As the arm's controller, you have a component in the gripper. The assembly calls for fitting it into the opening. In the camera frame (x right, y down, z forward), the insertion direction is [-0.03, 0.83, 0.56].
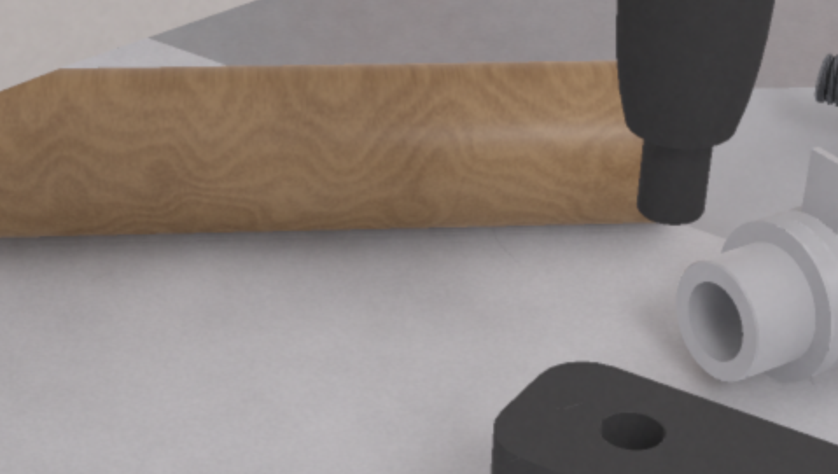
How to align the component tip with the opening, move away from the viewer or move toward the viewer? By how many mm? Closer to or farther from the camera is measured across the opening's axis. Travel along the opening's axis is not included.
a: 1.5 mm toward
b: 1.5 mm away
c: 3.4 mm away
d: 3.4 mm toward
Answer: a

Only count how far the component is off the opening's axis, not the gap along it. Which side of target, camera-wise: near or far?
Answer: Far.

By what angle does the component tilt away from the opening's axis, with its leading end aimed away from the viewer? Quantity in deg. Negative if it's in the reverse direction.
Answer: 1

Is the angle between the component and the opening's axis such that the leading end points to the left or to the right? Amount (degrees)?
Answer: 0°
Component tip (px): [670, 209]
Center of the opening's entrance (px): [632, 430]
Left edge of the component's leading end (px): [636, 205]
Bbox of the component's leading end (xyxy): [636, 192, 704, 226]
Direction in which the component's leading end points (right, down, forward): [-0.02, 0.81, 0.58]
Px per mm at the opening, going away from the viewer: 4.9

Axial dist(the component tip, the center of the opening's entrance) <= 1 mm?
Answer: No
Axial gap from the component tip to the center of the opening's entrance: 28.7 mm
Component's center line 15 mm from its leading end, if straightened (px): [685, 81]
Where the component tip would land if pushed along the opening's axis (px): [644, 424]
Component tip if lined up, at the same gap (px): [656, 214]
